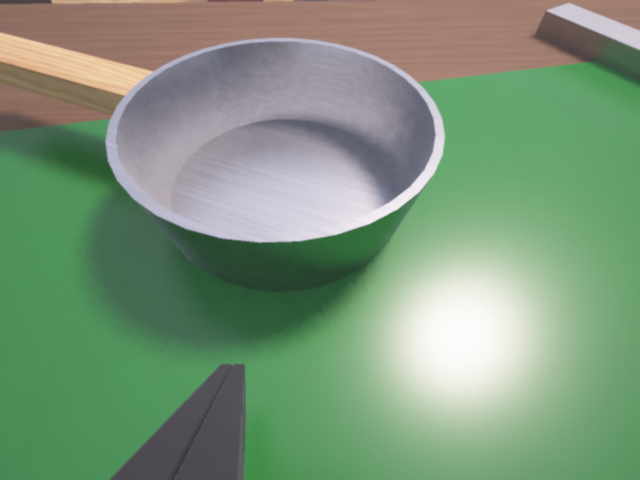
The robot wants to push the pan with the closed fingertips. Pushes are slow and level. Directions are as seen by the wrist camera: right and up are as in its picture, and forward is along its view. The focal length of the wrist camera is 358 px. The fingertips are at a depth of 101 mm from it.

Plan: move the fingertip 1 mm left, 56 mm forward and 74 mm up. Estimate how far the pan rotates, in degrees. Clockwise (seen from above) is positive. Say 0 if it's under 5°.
0

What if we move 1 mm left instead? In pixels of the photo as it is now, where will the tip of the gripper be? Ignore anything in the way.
(231, 390)
